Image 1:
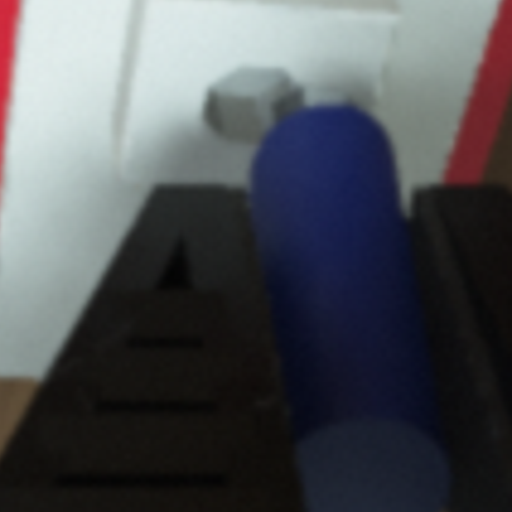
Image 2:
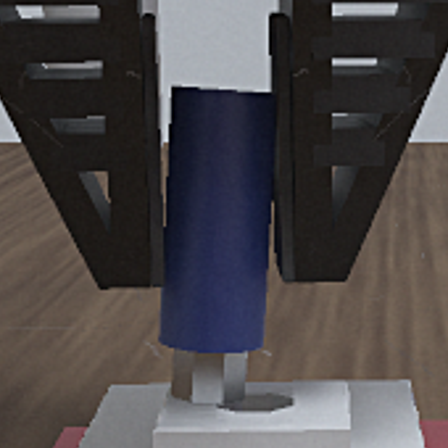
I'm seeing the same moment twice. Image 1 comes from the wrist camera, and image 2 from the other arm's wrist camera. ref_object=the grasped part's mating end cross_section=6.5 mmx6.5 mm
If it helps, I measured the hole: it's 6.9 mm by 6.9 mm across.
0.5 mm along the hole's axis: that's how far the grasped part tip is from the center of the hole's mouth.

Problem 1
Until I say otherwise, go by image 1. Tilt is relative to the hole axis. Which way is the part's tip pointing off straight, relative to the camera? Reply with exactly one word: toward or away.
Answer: toward
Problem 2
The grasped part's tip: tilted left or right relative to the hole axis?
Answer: right
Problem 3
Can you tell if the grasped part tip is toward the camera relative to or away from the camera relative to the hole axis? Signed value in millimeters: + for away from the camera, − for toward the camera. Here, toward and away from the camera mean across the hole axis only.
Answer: 2
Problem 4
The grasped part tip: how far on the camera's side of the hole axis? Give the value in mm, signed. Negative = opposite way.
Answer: -2
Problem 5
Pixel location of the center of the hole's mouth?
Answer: (253, 105)
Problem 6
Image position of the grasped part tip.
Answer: (315, 119)
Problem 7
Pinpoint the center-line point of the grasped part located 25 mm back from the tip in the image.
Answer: (352, 447)
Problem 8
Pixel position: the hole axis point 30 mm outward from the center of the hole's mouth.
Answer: (333, 498)
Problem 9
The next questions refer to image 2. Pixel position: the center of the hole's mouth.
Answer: (255, 402)
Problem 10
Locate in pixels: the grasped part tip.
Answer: (208, 397)
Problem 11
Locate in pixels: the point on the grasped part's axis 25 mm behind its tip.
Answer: (223, 119)
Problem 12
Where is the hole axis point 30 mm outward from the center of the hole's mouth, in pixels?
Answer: (247, 67)
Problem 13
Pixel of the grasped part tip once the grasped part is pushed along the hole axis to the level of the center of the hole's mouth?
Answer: (208, 402)
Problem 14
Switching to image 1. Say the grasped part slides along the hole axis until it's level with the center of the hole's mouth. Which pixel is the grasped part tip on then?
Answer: (313, 114)
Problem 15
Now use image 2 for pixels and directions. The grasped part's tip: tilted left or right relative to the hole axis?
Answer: left
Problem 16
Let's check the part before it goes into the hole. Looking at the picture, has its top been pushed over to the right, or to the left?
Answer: Right
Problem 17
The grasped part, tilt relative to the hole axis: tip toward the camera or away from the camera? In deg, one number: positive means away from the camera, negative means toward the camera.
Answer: -3
